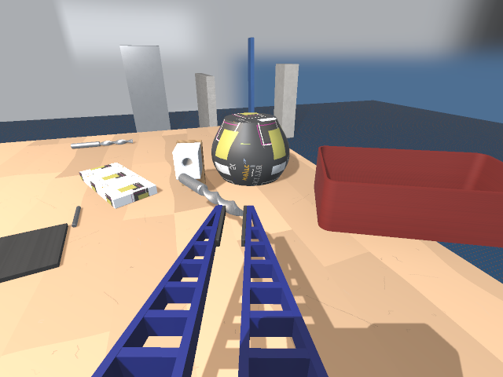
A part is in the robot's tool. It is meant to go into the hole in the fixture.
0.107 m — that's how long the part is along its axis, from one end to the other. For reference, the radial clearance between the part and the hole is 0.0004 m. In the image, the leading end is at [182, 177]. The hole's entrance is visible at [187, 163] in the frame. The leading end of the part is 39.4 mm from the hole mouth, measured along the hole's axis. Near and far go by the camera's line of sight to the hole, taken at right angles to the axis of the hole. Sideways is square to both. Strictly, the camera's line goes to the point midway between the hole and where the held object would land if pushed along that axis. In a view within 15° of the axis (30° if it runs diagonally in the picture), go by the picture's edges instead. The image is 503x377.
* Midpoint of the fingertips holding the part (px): [234, 208]
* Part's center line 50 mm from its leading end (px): [203, 190]
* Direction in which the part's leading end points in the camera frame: [-0.57, -0.25, 0.78]
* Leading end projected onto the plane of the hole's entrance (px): [187, 163]

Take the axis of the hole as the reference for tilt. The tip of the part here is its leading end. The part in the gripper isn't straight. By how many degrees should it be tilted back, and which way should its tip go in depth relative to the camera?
19°, tip toward the camera

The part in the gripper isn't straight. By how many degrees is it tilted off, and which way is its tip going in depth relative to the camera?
19°, tip away from the camera

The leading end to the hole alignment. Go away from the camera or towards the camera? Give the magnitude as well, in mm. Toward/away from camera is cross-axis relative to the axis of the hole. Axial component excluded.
Towards, 0.8 mm

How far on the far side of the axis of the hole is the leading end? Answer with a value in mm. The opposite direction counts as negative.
0.8

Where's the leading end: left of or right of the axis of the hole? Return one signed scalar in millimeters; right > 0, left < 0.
0.3
